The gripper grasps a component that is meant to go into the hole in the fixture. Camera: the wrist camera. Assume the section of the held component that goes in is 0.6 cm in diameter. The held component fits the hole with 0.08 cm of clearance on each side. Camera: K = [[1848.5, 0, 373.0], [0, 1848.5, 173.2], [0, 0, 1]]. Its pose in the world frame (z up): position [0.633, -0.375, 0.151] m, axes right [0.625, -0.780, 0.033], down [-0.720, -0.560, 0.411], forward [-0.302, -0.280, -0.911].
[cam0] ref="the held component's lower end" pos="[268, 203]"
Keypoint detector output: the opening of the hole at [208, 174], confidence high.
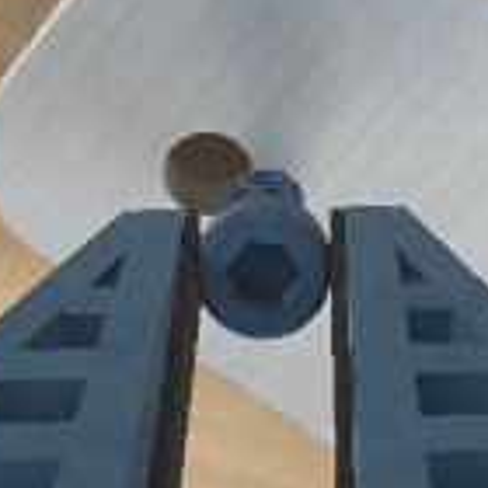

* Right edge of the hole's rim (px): [254, 178]
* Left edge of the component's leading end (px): [232, 200]
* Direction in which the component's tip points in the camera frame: [-0.04, -0.19, 0.98]
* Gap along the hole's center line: 3 mm
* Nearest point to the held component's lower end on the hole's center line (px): [206, 189]

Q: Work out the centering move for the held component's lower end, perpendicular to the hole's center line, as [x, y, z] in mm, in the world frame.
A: [-2.1, 4.6, 0.0]

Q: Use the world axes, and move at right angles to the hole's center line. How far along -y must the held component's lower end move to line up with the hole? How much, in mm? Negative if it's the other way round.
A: -5

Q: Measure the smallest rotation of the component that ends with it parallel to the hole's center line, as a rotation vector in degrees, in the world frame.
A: [8, -11, 0]

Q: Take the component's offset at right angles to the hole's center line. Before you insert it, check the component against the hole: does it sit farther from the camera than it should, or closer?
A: Farther

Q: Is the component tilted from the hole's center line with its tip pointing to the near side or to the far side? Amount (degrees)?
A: 13° to the far side

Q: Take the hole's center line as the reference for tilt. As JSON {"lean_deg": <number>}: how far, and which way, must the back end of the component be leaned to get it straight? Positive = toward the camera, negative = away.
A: {"lean_deg": -13}

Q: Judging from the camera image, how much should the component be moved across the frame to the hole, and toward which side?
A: 5 mm toward the left

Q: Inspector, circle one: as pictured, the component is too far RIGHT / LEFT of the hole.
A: Right
